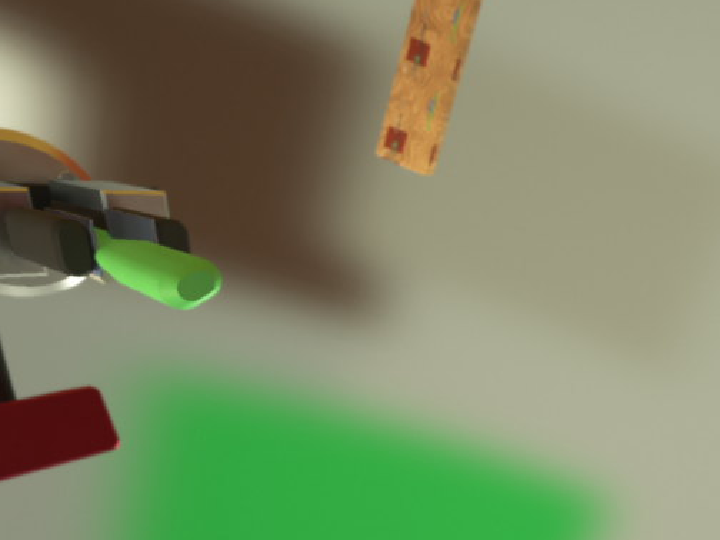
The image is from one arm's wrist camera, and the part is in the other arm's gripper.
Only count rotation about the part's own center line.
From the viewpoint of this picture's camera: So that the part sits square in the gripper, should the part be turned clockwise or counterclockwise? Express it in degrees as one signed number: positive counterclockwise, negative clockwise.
-28
